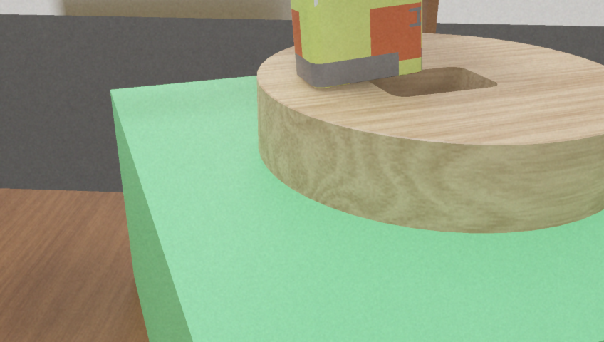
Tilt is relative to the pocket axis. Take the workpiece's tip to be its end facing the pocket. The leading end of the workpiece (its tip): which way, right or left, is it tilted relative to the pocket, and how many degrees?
Right, 5°
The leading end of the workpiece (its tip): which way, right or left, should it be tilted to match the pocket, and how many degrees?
Left, 5°
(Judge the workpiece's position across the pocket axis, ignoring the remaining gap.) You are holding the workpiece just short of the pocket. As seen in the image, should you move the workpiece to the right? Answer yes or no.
Yes
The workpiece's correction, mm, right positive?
24.0 mm
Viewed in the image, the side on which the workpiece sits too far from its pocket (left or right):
Left
